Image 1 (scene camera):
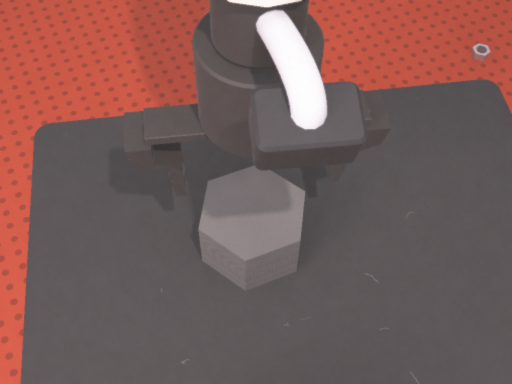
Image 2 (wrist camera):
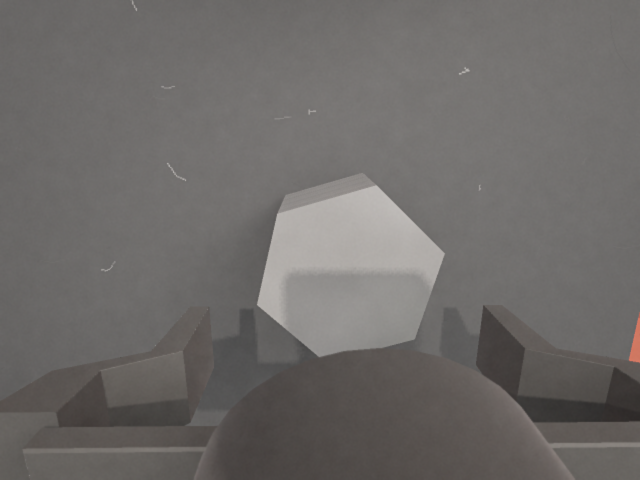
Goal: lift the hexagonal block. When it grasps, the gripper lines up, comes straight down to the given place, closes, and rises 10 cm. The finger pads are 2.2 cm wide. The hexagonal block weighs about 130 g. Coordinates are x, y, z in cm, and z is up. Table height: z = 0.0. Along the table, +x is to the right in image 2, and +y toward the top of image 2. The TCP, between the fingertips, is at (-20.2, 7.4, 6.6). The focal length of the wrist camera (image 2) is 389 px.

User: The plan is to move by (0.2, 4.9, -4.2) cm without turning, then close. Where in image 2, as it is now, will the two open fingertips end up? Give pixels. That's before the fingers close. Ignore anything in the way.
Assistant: (235, 169) and (456, 169)

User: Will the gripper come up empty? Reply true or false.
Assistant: true
